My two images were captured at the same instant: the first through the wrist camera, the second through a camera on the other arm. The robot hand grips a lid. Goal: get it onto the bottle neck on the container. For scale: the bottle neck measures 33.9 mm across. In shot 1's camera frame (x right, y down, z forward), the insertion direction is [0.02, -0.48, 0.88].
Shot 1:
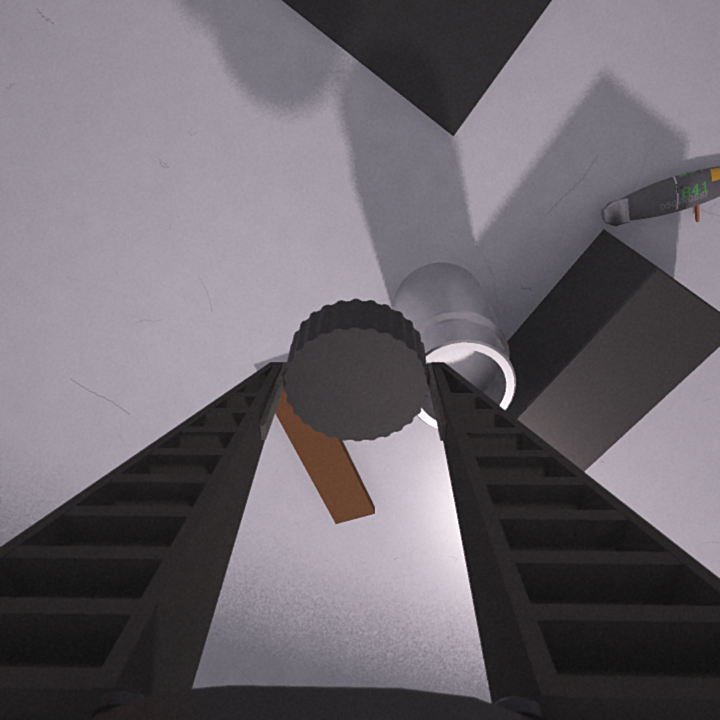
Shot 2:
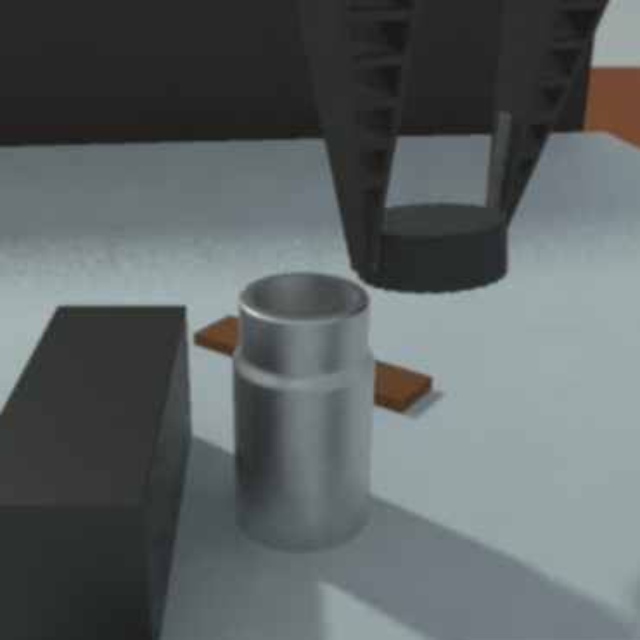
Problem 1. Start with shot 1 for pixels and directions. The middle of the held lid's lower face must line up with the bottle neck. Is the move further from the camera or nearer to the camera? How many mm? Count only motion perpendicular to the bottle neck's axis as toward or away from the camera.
further, 17.5 mm

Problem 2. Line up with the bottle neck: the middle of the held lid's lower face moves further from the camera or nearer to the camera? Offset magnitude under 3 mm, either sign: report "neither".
further

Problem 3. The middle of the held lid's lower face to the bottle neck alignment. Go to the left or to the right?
right

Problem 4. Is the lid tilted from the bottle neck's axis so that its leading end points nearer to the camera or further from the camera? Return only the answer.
nearer
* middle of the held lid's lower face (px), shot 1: (357, 357)
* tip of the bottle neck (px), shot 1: (461, 389)
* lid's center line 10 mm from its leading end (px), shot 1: (356, 378)
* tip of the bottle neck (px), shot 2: (304, 295)
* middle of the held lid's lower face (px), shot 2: (432, 272)
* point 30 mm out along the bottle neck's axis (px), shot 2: (305, 182)
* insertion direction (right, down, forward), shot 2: [-0.02, 0.93, 0.37]
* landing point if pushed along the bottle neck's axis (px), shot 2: (431, 285)
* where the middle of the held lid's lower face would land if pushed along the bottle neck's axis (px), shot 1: (357, 351)

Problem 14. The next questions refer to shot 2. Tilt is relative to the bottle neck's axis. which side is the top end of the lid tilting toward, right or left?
left

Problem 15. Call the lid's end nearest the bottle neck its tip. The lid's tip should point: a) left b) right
a

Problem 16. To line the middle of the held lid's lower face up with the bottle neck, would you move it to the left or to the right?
left

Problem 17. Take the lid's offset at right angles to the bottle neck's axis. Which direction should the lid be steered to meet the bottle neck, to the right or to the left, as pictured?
It should be steered to the left.

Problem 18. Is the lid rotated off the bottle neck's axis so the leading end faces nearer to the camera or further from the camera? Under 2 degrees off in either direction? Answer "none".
nearer

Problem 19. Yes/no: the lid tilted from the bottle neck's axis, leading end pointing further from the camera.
no
